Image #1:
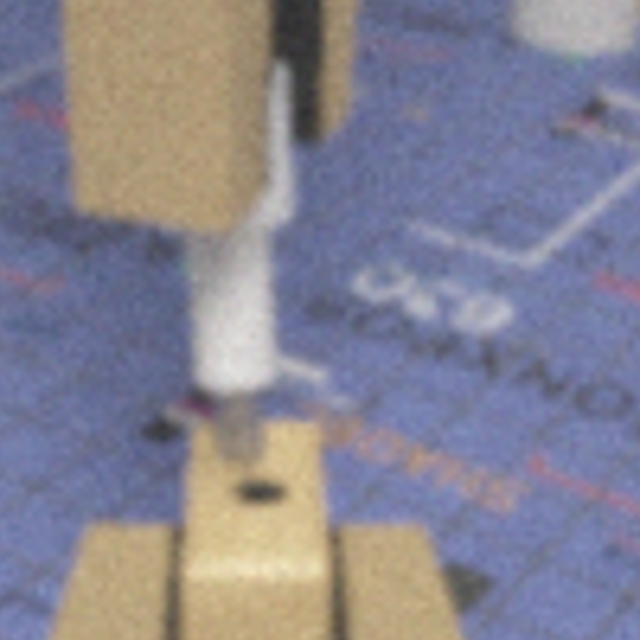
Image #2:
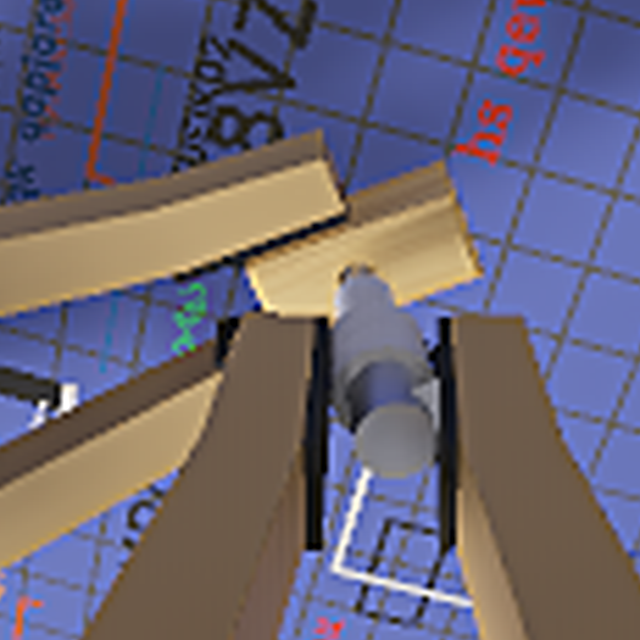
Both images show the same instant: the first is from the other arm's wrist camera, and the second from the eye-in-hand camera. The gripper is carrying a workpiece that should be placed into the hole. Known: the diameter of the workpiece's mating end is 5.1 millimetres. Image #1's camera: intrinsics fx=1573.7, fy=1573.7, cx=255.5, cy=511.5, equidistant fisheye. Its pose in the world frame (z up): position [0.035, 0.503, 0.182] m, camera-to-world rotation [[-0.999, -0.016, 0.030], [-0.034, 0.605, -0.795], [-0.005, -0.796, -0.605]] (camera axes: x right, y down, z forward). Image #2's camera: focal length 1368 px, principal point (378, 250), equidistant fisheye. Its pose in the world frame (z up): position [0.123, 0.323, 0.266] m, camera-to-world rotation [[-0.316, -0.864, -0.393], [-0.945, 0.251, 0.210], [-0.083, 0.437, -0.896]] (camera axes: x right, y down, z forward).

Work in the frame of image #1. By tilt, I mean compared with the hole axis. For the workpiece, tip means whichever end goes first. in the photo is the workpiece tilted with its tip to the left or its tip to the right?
right

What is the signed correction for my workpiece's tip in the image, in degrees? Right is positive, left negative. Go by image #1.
-3°

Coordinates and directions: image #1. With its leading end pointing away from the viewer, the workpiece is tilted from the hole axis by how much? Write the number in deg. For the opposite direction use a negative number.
-3

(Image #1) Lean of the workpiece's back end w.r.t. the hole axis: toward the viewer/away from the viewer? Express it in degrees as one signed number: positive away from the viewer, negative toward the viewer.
+3
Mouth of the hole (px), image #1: (261, 492)
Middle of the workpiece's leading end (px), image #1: (241, 455)
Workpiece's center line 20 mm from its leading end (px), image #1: (229, 272)
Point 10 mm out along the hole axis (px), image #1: (261, 406)
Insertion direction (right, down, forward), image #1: [0.00, 0.88, 0.48]
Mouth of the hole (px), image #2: (358, 282)
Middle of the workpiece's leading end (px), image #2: (359, 279)
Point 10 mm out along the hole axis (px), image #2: (361, 311)
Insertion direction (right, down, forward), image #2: [-0.06, -0.40, 0.92]
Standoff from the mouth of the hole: 3.9 mm
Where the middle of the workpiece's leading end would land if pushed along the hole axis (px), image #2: (358, 269)
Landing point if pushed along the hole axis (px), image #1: (241, 489)

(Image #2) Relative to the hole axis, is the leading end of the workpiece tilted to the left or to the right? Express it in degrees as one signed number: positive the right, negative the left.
-2

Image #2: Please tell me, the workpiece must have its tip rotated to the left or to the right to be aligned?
To the right.
